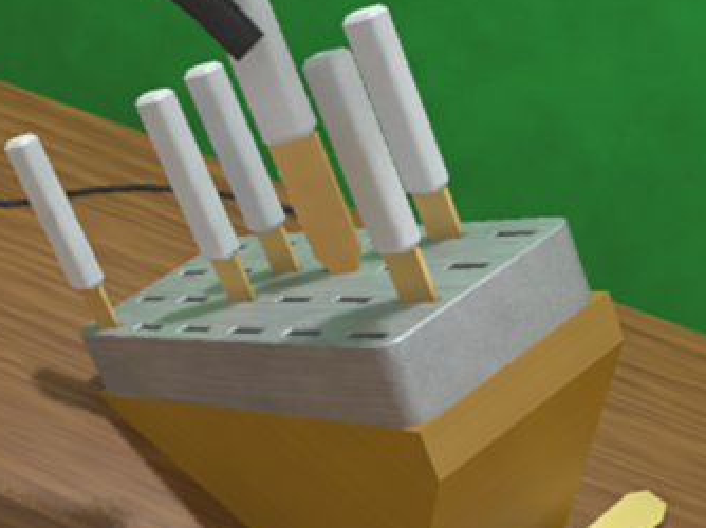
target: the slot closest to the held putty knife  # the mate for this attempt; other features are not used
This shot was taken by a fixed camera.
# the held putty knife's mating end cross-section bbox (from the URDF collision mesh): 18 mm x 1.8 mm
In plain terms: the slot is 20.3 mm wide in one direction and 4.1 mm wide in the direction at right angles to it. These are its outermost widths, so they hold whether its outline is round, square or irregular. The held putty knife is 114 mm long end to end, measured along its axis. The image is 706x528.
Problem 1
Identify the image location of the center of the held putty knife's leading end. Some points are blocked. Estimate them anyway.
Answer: [346, 273]
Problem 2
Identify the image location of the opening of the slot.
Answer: [367, 334]
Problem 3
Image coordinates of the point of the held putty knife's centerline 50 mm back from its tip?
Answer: [288, 128]
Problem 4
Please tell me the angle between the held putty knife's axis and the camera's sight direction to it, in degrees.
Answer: 74°
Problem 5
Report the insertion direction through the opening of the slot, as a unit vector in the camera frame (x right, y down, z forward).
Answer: [0.39, 0.83, 0.39]
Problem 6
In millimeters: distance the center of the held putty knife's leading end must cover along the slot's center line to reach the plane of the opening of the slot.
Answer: 21.0 mm
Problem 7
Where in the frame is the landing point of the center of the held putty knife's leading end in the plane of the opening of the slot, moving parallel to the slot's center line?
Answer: [369, 330]
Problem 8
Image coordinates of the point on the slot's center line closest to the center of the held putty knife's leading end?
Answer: [344, 276]
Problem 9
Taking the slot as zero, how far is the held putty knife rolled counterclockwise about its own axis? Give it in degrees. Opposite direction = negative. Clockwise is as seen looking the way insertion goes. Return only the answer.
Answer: 19
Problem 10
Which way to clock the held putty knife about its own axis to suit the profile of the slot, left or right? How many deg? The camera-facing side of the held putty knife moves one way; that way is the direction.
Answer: Left, 19°
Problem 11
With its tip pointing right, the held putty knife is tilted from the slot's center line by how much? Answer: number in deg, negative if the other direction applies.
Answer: 0
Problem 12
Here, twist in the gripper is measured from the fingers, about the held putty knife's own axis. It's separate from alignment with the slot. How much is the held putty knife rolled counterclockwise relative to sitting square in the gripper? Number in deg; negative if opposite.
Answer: -19
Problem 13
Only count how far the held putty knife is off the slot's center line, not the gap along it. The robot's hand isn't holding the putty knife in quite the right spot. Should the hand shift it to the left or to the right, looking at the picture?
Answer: It should shift it to the left.
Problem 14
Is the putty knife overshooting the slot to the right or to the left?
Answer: right
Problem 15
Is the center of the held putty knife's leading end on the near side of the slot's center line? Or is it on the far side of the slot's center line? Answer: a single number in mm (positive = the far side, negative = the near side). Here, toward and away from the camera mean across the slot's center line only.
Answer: 3.2
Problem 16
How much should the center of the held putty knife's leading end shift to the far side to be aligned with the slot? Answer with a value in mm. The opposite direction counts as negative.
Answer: -3.2
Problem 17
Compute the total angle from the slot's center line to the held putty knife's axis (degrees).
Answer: 0°
